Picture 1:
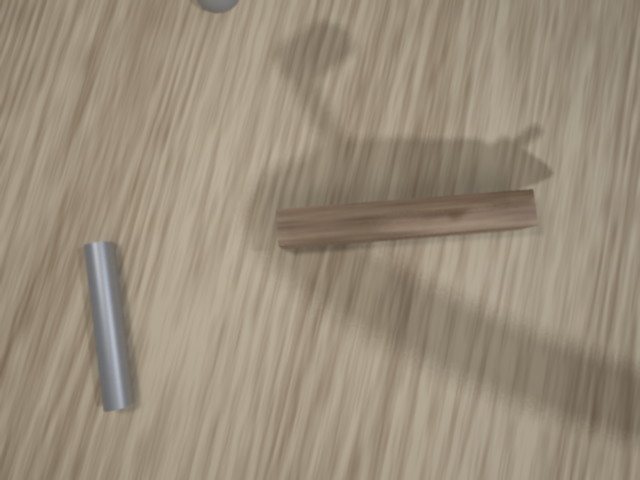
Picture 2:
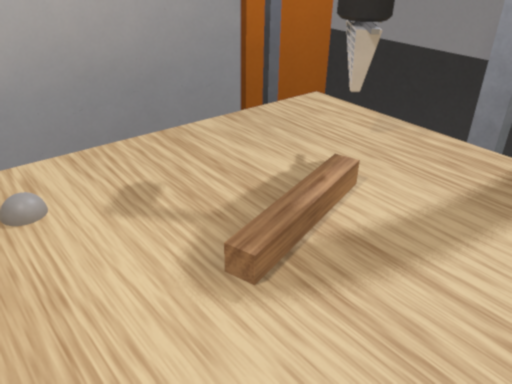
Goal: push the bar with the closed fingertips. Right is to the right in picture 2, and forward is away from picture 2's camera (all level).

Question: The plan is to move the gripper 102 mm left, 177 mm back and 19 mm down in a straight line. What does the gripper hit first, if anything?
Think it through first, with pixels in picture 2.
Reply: Path of the gripper's tip: (354, 90) to (272, 171)
Height above the table: 74 mm to 55 mm
Nothing is in the way.
Answer: Nothing
